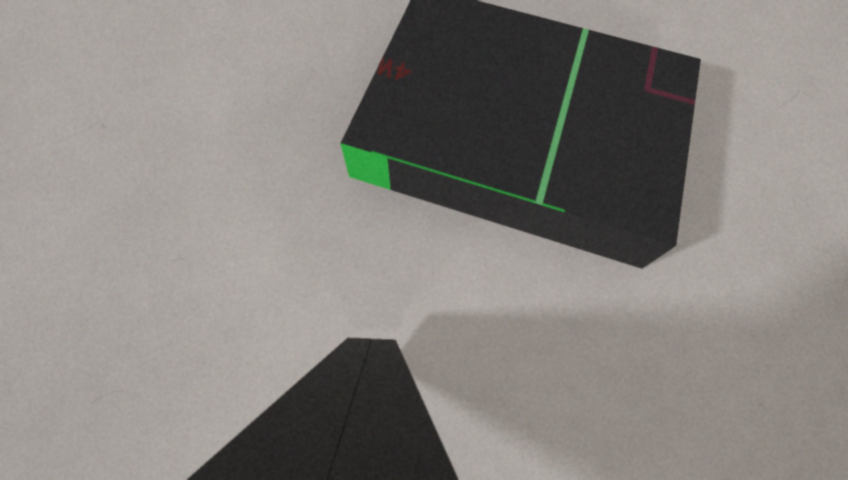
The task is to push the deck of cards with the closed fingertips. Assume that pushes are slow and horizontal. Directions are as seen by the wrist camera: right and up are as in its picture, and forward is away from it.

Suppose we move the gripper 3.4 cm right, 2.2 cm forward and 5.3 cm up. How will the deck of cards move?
It slides along with almost no turn.
